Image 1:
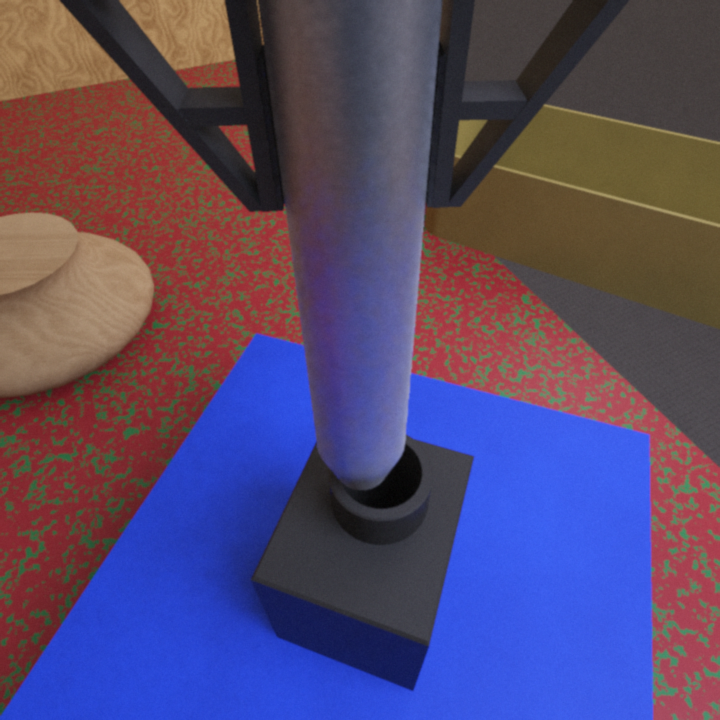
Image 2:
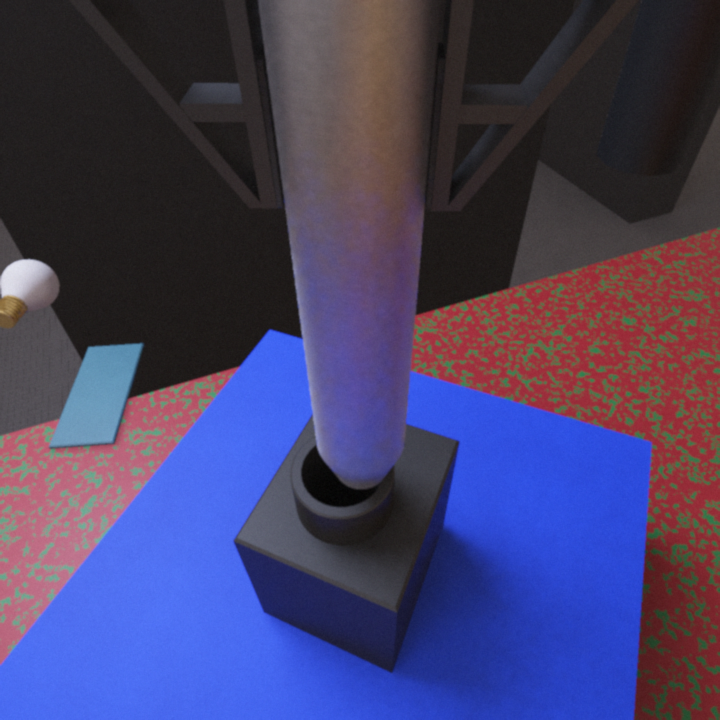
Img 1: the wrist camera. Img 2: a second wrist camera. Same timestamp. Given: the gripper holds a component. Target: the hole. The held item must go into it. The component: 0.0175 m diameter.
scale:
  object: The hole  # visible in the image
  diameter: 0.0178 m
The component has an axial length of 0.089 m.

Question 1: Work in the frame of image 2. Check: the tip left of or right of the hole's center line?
right

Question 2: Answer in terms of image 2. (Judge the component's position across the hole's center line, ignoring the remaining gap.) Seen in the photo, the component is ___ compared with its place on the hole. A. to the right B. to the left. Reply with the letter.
A

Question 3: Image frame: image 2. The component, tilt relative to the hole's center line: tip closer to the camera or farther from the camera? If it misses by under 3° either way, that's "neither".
neither

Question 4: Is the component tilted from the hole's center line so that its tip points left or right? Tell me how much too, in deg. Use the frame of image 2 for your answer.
0°
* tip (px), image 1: [361, 466]
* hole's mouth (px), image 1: [380, 470]
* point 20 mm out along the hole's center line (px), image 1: [383, 416]
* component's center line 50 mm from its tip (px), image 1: [356, 281]
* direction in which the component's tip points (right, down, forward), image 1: [0.01, 0.68, 0.73]
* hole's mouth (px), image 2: [342, 469]
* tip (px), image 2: [361, 465]
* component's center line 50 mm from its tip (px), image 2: [356, 279]
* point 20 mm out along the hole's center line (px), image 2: [337, 411]
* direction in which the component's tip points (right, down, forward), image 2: [0.01, 0.68, 0.73]
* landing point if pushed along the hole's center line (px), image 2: [361, 470]
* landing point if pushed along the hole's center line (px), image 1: [361, 470]
